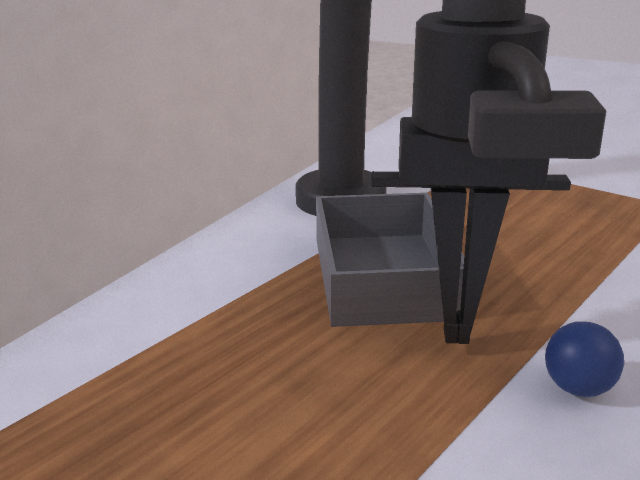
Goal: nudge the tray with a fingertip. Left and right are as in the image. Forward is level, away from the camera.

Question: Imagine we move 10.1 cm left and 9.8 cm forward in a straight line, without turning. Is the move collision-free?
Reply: No
